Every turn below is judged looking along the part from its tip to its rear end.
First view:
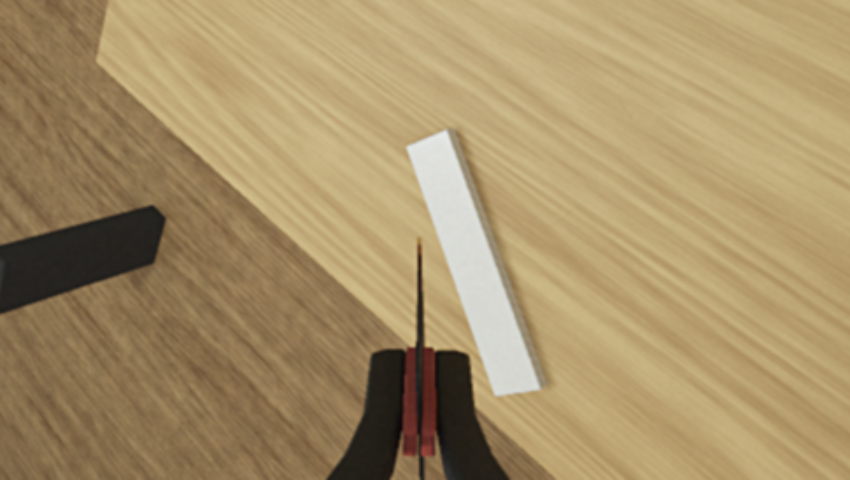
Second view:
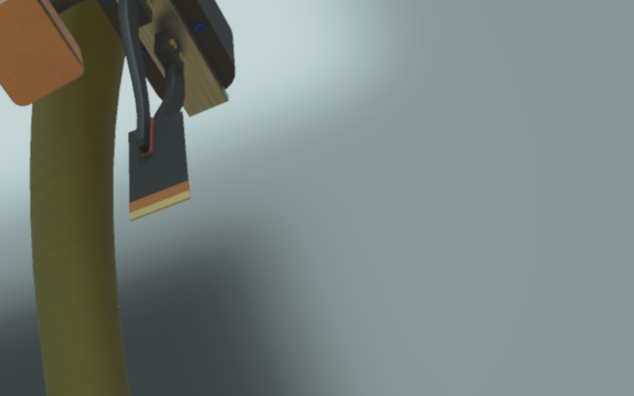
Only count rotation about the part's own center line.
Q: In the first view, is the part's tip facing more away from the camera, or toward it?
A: away
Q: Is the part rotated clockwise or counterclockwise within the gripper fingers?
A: clockwise
